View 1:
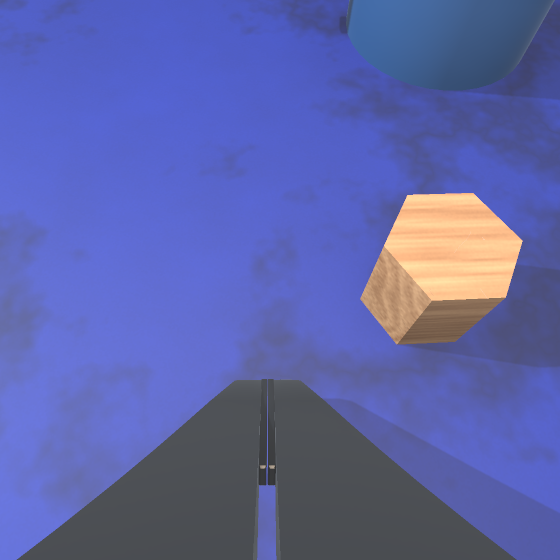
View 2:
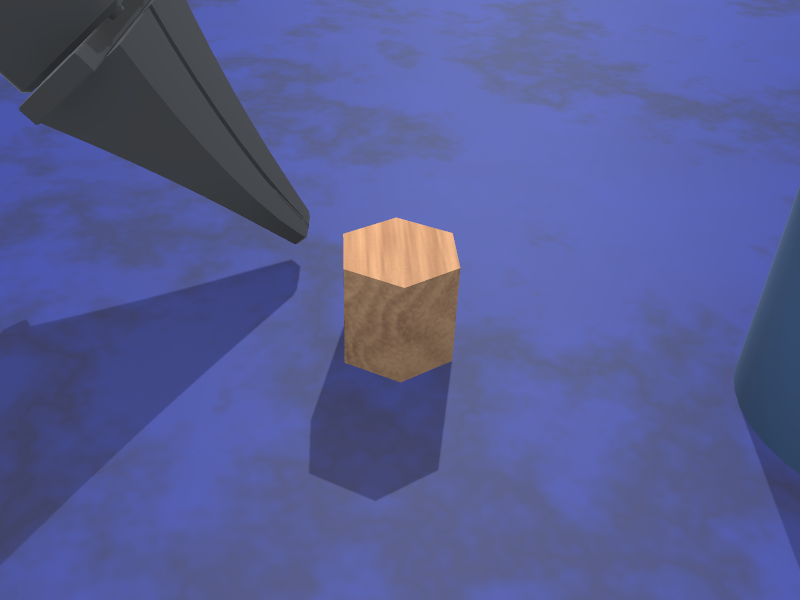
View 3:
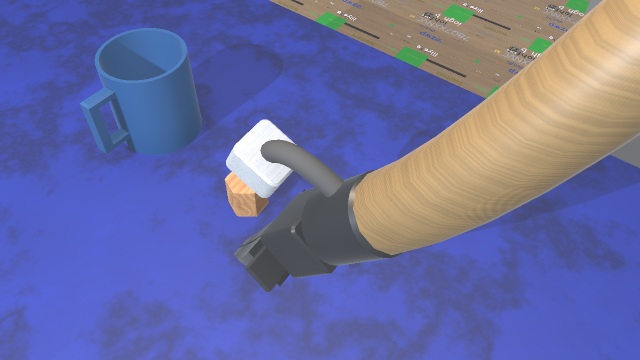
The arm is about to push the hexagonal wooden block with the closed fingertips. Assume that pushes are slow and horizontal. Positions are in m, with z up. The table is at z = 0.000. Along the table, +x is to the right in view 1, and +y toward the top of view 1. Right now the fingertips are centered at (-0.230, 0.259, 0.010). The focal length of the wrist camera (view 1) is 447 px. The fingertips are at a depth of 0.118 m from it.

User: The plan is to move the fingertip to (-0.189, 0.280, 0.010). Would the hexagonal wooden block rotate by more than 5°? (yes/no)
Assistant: yes

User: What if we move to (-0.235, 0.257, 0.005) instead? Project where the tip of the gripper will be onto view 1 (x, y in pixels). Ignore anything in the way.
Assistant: (247, 398)

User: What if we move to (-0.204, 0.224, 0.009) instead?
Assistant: (378, 540)

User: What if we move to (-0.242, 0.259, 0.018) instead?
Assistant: (219, 378)
